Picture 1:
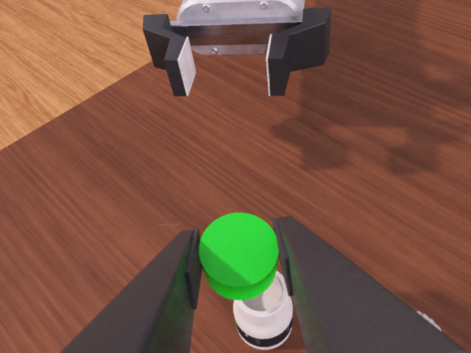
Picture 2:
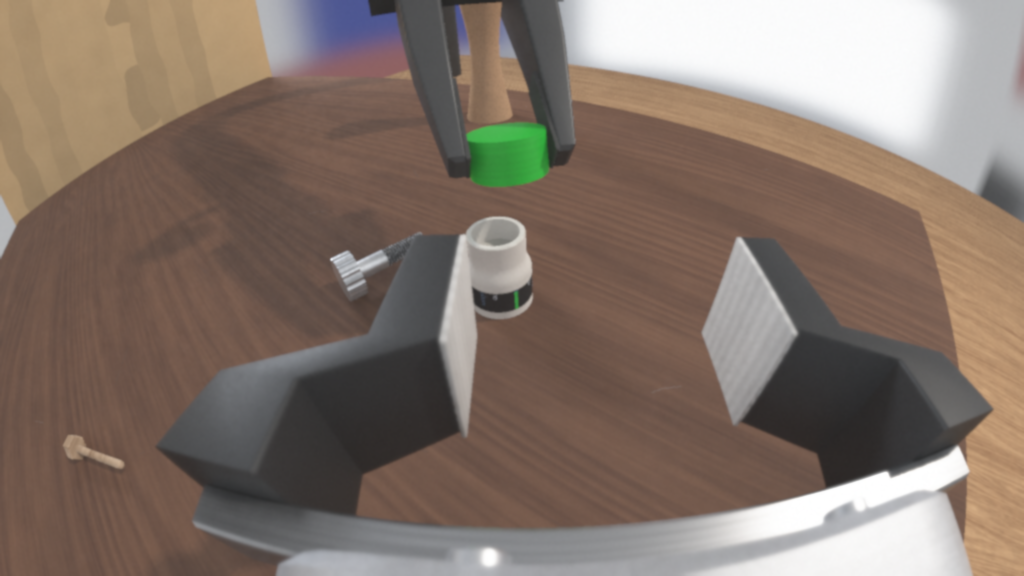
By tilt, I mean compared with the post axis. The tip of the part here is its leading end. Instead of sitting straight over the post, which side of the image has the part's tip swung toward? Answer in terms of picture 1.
Left
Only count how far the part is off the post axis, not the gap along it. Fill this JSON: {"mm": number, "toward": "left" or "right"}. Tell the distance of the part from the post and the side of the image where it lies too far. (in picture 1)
{"mm": 7.7, "toward": "left"}
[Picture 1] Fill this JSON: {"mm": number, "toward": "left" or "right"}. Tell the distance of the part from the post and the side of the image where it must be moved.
{"mm": 7.7, "toward": "right"}
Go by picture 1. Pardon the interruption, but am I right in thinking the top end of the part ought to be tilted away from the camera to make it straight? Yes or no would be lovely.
Yes
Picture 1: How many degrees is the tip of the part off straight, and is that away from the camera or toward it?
8°, away from the camera
